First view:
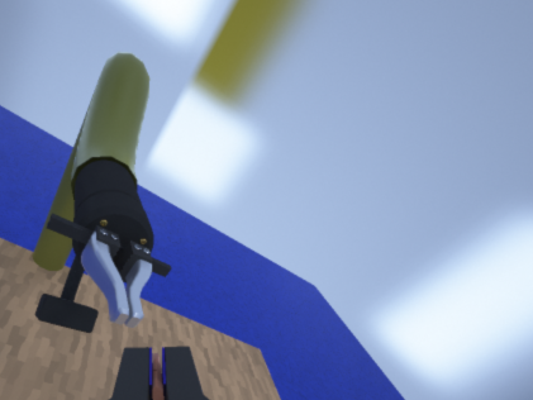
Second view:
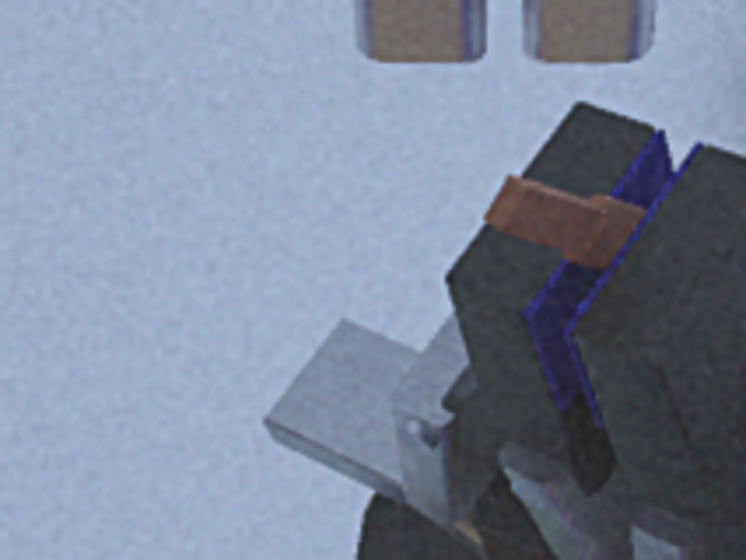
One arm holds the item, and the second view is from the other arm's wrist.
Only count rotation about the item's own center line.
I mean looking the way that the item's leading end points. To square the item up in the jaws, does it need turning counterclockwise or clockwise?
clockwise
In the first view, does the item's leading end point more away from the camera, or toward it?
away
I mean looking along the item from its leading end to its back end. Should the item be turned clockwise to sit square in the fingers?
no
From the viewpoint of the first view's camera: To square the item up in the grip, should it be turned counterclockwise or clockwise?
clockwise
